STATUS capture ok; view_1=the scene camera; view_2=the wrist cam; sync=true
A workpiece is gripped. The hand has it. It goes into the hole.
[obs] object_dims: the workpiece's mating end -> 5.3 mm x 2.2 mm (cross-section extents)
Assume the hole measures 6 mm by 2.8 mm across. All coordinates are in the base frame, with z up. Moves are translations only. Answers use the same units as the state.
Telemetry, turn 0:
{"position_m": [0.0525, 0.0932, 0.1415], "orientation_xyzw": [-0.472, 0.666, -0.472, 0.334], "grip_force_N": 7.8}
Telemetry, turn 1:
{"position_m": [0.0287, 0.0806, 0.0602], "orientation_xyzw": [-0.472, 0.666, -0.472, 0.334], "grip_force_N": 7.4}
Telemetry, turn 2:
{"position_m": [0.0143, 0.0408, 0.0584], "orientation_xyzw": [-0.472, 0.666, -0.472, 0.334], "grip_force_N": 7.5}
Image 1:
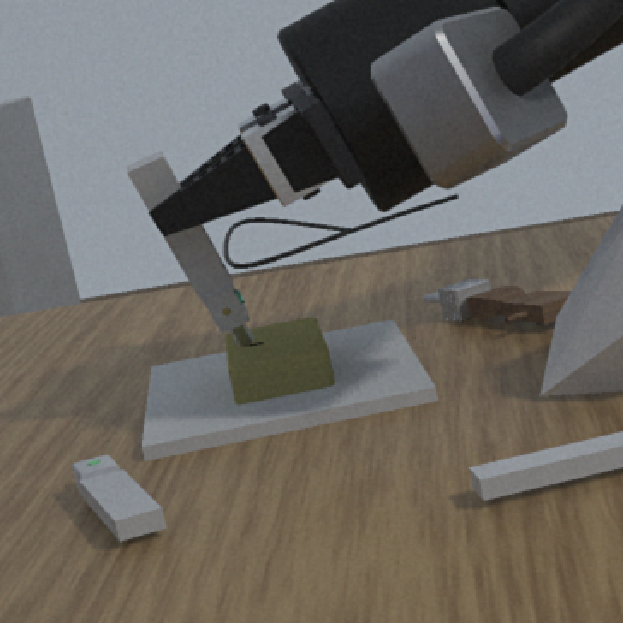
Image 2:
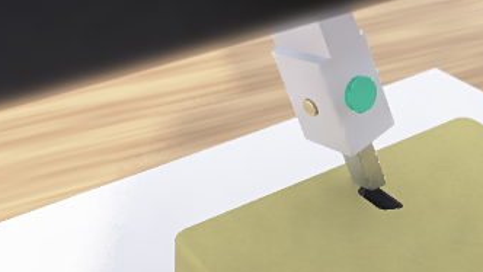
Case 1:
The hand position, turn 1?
[0.0287, 0.0806, 0.0602]
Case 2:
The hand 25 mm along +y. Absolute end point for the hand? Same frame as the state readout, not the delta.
[0.0143, 0.0658, 0.0584]
